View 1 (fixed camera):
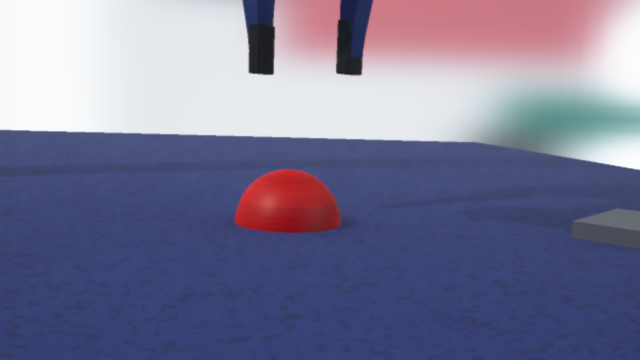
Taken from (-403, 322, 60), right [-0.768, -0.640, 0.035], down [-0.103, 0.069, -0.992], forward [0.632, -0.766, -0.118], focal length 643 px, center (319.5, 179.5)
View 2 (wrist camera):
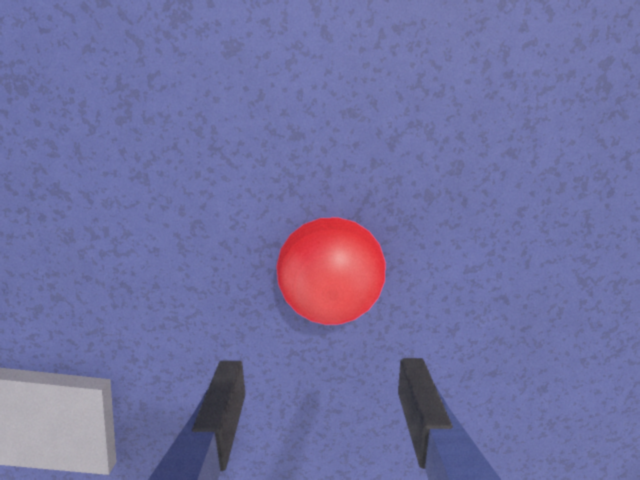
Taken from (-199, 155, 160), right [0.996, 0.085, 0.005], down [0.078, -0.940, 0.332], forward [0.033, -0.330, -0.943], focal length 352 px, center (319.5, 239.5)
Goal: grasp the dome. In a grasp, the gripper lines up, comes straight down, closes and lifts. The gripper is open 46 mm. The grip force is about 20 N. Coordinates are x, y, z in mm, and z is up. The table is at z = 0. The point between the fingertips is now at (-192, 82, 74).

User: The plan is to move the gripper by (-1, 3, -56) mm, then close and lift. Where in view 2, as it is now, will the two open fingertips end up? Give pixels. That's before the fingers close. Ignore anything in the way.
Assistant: (267, 283) and (370, 282)

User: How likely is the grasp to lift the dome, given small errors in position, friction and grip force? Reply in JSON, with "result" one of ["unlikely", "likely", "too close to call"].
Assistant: {"result": "unlikely"}
